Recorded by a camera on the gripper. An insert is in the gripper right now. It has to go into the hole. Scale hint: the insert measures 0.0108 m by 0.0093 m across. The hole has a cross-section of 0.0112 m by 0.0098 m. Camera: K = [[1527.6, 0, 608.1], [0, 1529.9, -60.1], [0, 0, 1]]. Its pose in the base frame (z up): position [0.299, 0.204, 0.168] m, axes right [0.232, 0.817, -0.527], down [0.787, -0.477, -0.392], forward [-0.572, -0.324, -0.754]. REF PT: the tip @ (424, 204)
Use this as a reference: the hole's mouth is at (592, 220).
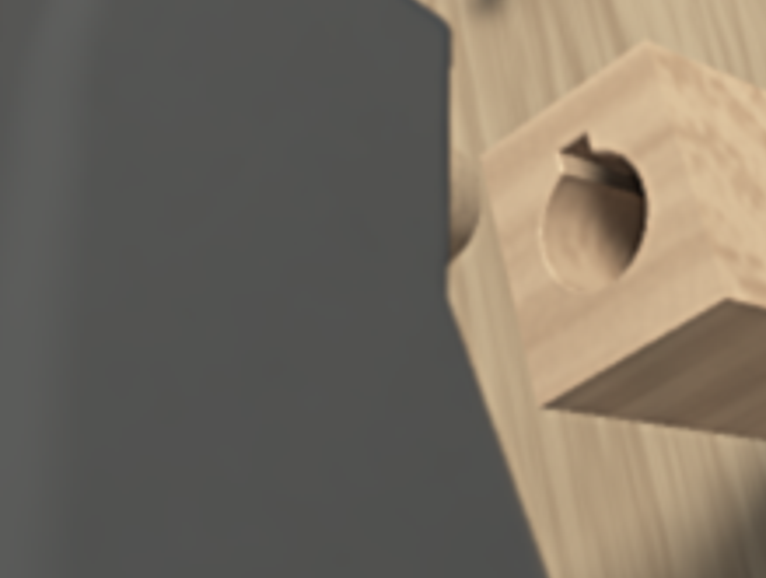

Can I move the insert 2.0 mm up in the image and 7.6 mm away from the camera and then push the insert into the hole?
Not yet. That move goes the wrong way. Swing the insert's rear end 3° up in the image and 18° away from the camera, pivoting on its tip. Twist it 2° counterclockwise, as seen from its rear end. Shift the insert 2.0 mm up in the image and 7.6 mm toward the camera. Then slide it straight in.
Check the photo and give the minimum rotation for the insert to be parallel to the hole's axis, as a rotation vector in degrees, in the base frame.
[13, -13, -2]
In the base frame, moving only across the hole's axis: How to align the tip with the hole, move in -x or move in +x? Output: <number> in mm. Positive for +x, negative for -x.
+3.1
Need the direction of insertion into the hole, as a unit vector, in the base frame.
[0.00, 0.15, -0.99]
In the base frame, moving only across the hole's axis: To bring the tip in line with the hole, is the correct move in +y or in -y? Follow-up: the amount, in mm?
7.2 mm +y
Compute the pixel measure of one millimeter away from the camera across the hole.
10.5
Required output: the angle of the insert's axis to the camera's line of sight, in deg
31
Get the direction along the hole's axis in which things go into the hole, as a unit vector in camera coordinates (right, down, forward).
[0.65, 0.31, 0.70]
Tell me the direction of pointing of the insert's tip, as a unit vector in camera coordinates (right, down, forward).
[0.40, 0.23, 0.88]
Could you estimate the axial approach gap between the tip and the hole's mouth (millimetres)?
8.7
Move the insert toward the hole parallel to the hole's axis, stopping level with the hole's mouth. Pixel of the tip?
(510, 227)
